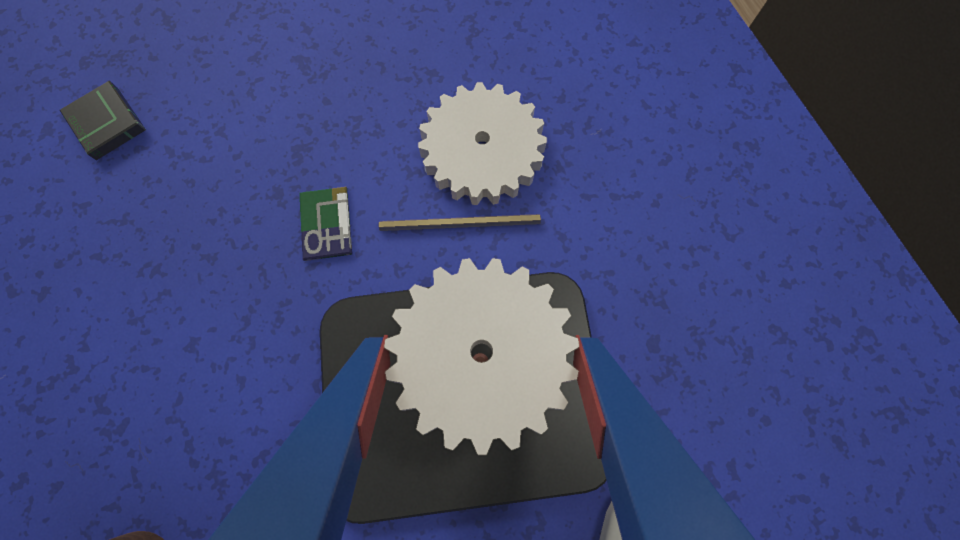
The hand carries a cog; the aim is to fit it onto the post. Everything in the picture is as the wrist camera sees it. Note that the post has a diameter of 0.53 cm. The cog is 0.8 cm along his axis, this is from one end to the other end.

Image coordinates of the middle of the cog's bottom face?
(481, 354)
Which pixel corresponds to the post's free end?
(480, 361)
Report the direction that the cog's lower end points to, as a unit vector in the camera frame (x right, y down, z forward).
[0.01, 0.27, 0.96]
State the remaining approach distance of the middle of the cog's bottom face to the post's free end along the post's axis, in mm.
Unclear from nearly end-on: probably 10 to 27 mm. A side view would settle it.
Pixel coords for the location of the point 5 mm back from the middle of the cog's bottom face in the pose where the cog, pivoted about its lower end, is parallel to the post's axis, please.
(481, 352)
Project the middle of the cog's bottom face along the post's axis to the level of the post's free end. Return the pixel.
(481, 359)
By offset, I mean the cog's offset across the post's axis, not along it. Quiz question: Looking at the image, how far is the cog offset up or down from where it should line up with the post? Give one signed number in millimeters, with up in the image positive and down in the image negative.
+0.6 mm
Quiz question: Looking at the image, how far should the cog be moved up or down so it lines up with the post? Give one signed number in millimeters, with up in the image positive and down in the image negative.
-0.6 mm
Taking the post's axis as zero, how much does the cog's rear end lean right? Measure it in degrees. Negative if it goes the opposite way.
0.0
